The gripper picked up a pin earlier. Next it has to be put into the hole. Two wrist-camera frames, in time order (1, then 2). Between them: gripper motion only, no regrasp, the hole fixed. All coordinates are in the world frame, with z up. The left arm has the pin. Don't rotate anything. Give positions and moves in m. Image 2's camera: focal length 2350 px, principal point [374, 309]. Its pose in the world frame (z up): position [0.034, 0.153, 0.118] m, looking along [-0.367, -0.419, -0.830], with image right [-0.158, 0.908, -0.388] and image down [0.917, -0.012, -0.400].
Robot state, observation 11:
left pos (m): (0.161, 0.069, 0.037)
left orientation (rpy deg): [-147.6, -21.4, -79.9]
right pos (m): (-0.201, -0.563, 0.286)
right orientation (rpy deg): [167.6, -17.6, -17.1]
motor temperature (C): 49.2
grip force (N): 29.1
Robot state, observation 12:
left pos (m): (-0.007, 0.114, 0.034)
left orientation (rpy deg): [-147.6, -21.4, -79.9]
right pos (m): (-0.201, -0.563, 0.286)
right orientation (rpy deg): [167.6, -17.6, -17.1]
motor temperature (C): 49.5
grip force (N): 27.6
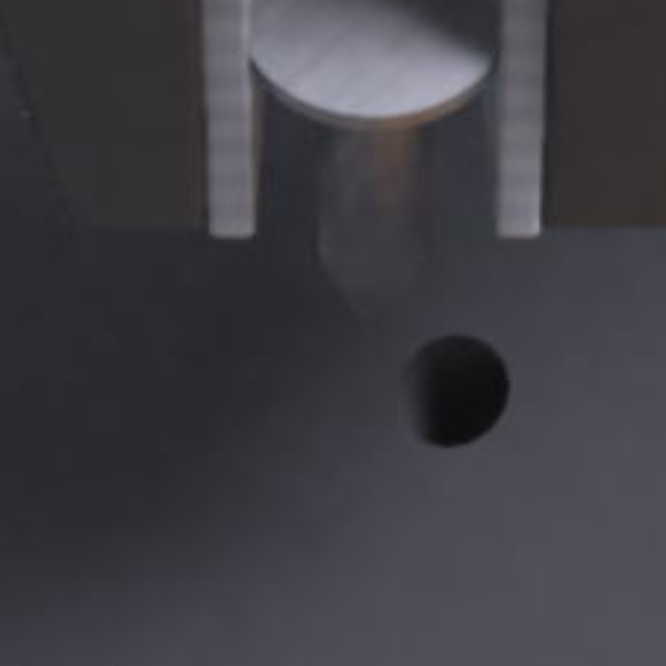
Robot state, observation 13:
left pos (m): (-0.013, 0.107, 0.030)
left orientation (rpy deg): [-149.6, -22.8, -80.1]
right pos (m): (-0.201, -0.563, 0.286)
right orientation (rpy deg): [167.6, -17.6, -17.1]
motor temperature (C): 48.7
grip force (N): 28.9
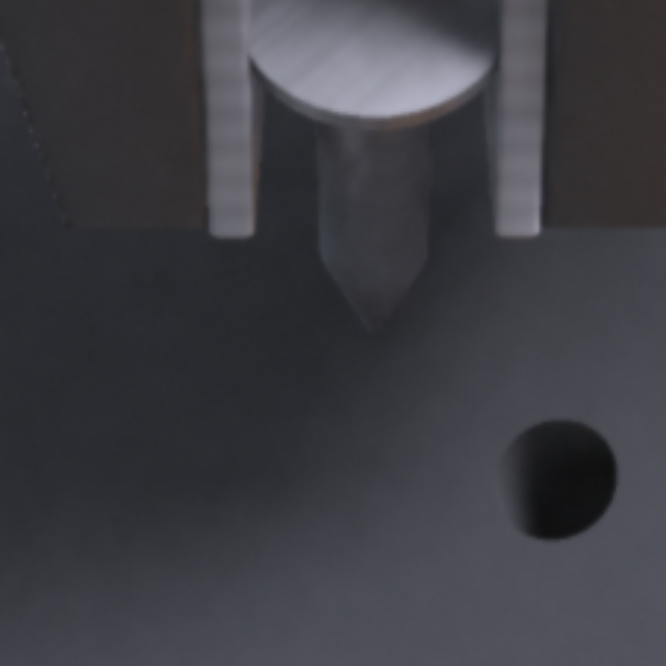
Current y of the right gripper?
-0.563
